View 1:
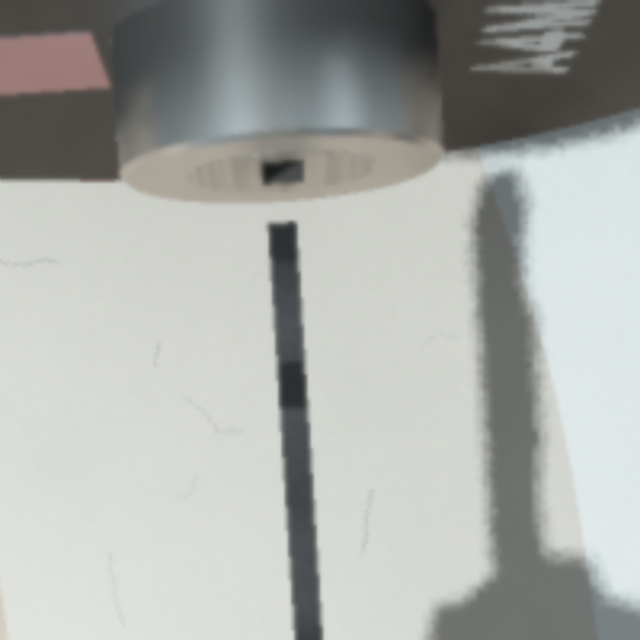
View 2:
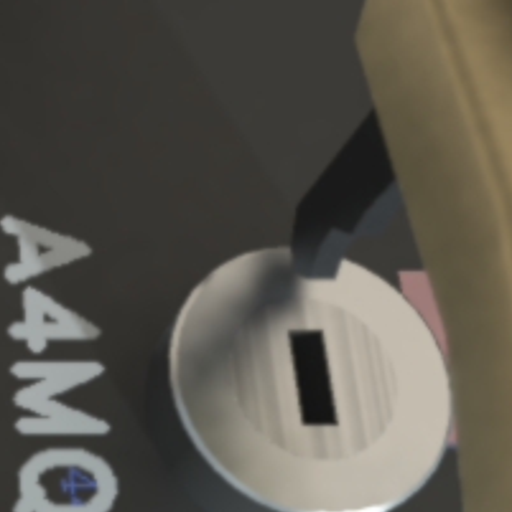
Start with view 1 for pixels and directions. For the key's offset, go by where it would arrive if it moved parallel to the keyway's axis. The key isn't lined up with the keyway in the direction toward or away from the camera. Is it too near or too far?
Too far

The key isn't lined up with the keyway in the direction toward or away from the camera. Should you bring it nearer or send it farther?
Nearer
